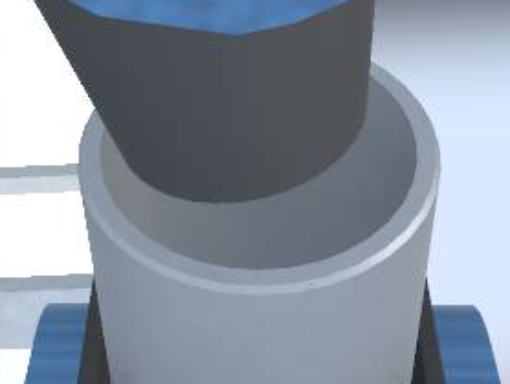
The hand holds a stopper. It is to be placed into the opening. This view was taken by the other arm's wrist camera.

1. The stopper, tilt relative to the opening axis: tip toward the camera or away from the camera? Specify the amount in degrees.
Toward, 3 degrees
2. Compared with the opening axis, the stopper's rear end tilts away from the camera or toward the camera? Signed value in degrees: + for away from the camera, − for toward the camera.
3
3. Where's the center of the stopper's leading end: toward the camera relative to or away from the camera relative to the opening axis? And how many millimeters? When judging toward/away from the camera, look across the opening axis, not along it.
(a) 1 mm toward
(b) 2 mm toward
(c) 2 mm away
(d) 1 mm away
b
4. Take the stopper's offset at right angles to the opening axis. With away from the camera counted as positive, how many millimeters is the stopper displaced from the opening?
-2 mm
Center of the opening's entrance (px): [256, 143]
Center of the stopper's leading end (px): [240, 112]
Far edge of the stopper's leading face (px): [240, 37]
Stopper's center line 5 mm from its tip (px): [227, 54]
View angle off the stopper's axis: 50 degrees
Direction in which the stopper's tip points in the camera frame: [0.20, 0.80, 0.57]
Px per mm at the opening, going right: 13.9
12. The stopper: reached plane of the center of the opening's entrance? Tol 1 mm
No
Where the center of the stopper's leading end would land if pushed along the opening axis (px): [241, 166]
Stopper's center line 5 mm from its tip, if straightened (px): [239, 56]
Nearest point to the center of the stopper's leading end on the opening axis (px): [256, 88]
